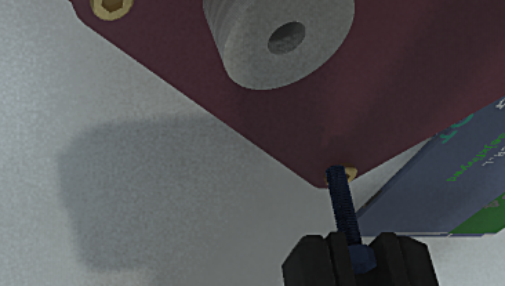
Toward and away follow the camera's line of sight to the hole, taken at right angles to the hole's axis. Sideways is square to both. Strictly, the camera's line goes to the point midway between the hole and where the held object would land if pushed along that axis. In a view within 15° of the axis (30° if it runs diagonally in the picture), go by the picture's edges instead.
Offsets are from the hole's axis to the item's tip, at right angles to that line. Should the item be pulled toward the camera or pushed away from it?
pulled

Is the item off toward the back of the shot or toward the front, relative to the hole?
Toward the back

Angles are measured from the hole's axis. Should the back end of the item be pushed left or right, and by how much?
Right, 9°

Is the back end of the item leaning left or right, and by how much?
Left, 9°

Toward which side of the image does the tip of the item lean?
Right
